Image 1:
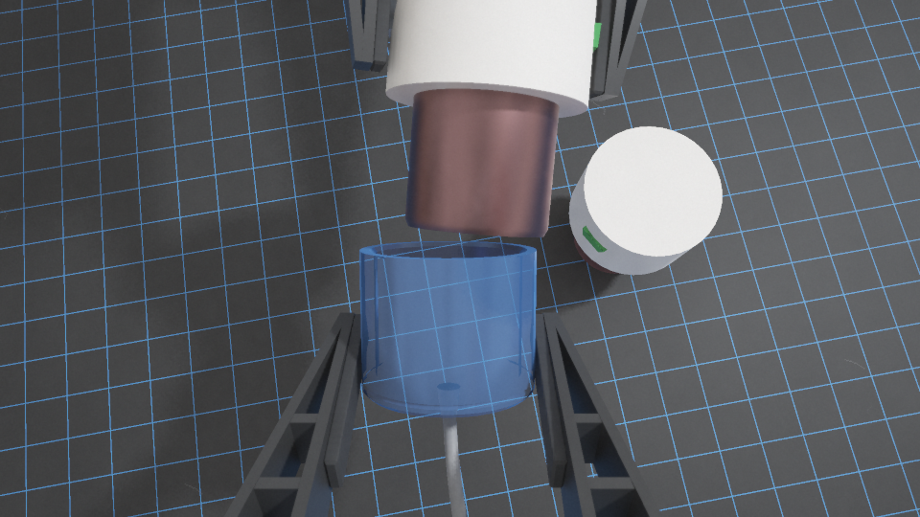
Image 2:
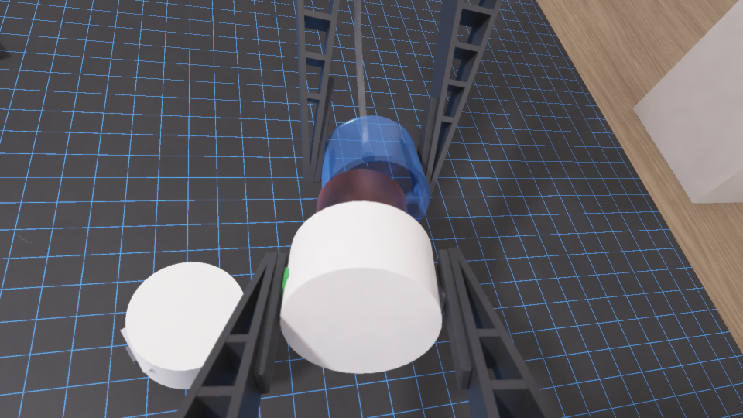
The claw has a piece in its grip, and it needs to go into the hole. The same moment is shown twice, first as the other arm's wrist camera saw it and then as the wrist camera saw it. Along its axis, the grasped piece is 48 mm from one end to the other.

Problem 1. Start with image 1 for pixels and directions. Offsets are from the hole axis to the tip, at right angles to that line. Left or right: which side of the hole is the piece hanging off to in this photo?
right

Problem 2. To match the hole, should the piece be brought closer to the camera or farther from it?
Farther

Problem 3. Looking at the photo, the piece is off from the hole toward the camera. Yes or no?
Yes

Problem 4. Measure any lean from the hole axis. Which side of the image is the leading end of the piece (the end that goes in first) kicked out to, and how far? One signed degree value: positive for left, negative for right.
4.6°

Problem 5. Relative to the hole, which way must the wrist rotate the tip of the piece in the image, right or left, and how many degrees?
Right, 4.6 degrees

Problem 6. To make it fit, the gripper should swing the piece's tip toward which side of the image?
Right
